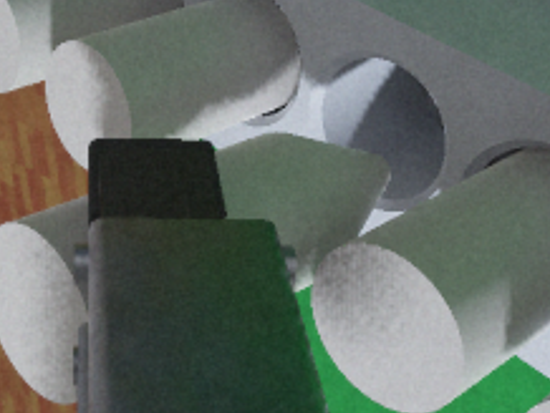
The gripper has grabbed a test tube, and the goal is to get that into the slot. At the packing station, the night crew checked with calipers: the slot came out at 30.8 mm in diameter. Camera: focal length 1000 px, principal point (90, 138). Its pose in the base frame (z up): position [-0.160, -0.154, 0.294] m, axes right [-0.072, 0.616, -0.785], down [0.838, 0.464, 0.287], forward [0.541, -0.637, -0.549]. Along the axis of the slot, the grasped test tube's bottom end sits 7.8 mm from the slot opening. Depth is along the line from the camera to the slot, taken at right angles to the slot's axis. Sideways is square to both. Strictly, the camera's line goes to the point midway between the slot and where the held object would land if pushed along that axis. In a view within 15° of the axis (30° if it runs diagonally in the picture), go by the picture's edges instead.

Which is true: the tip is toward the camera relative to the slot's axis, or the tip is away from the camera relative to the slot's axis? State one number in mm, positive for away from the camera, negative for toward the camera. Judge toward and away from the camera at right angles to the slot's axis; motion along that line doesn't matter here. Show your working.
Tip at (375, 170), slot at (374, 132)
Gap along the axis ≈ 7.8 mm
Pushed straight in, it lands at (399, 159)
Its miss has a component of 10.6 px toward the camera
Scale that way ≈ 3.76 px/mm
Offset = 10.6 / 3.76 = 2.8 mm
Answer: -2.8
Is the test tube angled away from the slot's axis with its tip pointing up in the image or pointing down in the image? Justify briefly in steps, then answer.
Tip at (375, 170)
50 mm back along its center line: (194, 246)
If it were straight, that would be at (192, 259)
The difference has a component of 10.9 px up in the image
At about 5.89 px/mm, that's 10.9 / 5.89 = 1.9 mm
Its tail end leans asin(1.9 / 50) = 2° that way, so its tip points down in the image
Answer: Down
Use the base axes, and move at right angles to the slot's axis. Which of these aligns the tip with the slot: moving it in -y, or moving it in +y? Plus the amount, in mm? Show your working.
Move down in the image ≈ -7.1 mm, along [0.65, 0.76, 0.00]
Move away from the camera ≈ 2.8 mm, along [0.76, -0.65, 0.00]
y: -7.1 × 0.76 + 2.8 × -0.65 = -7.2 mm
Answer: -y, 7.2 mm
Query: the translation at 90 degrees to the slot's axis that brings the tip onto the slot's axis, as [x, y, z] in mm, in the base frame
[-2.5, -7.2, 0.0]
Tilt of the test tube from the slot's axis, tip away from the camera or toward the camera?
Away
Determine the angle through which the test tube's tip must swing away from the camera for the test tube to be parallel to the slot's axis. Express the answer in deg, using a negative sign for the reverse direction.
-2
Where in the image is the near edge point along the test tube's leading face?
(388, 165)
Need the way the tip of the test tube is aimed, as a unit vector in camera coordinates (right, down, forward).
[0.78, -0.24, 0.58]
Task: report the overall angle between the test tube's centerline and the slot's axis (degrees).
3°
